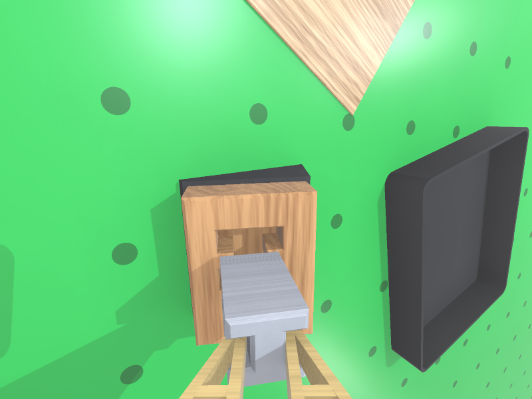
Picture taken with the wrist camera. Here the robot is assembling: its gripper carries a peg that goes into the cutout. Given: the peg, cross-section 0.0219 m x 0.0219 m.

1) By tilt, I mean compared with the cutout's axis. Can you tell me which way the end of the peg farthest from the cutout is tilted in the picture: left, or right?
Right
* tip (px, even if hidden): (249,278)
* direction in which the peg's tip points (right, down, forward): [-0.19, -0.25, 0.95]
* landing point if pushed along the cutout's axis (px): (249,277)
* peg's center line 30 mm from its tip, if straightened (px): (256,334)
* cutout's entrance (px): (250,259)
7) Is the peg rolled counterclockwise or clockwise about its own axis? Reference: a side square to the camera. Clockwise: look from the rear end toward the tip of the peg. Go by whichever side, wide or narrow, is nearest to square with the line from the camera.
clockwise
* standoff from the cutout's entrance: 1 mm
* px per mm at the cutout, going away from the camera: 2.4
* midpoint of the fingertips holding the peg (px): (265,335)
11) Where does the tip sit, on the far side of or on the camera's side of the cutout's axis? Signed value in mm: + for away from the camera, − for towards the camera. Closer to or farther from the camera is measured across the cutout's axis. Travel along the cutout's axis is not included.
7
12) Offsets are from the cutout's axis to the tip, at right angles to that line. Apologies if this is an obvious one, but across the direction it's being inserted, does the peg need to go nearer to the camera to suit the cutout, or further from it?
nearer
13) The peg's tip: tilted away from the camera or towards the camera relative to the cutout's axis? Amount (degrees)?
away, 0.9°
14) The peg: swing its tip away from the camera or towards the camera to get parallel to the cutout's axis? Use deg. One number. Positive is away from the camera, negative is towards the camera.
-0.9
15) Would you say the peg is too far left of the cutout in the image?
Yes
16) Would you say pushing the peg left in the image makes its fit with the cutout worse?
Yes
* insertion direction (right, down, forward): [-0.12, -0.28, 0.95]
